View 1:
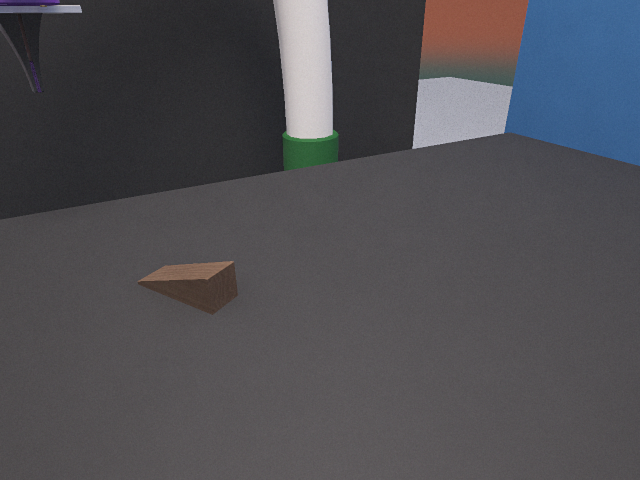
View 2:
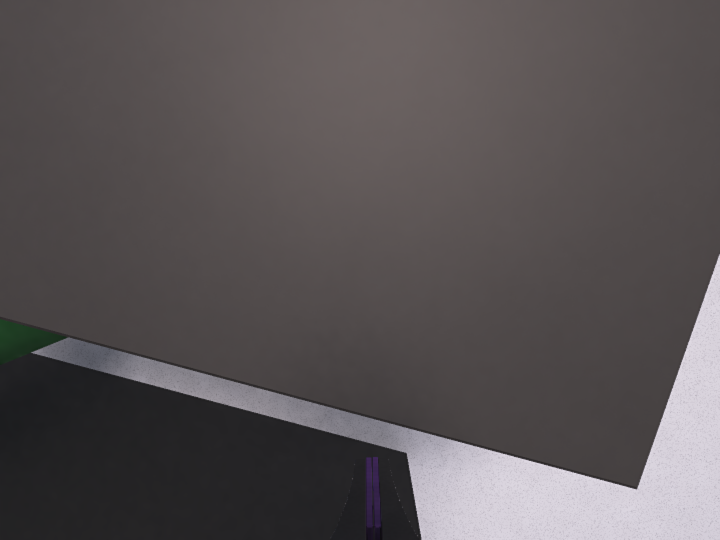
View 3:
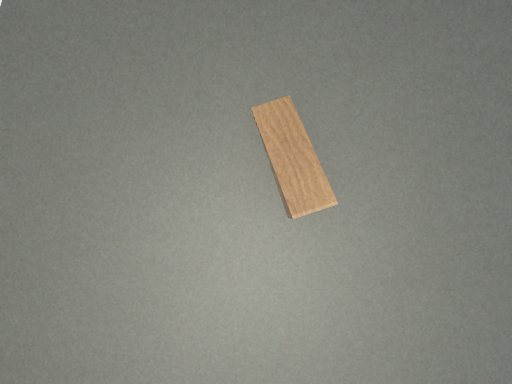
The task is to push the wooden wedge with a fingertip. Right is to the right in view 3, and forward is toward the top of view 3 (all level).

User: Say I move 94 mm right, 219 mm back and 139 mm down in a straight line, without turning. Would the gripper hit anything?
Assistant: Yes
